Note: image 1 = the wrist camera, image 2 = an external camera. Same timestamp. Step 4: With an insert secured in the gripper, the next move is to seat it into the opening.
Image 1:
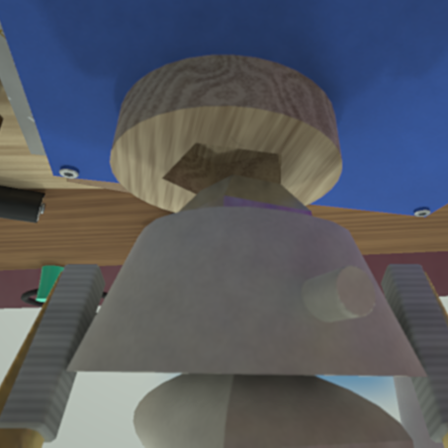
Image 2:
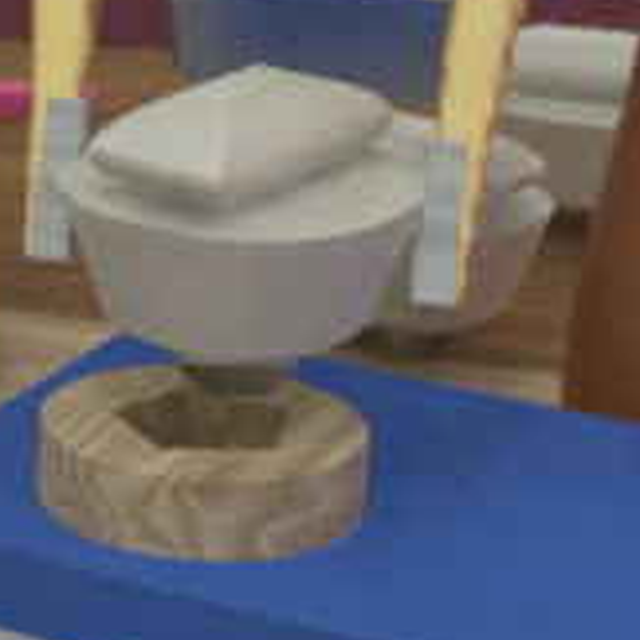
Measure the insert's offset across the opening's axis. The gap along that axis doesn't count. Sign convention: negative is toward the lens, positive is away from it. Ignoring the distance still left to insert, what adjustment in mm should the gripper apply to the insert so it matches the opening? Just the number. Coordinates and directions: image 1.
4.3
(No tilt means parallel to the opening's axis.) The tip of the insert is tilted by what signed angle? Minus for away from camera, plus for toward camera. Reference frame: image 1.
+2°
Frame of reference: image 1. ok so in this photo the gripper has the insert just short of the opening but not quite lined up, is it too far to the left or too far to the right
too far to the right
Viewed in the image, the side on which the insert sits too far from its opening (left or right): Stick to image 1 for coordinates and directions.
Right
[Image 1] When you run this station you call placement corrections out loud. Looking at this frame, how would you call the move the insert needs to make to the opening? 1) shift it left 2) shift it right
1
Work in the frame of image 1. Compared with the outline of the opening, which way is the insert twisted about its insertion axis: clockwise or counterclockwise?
It's twisted clockwise.
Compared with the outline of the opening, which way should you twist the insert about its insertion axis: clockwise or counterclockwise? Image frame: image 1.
Twist it counterclockwise.
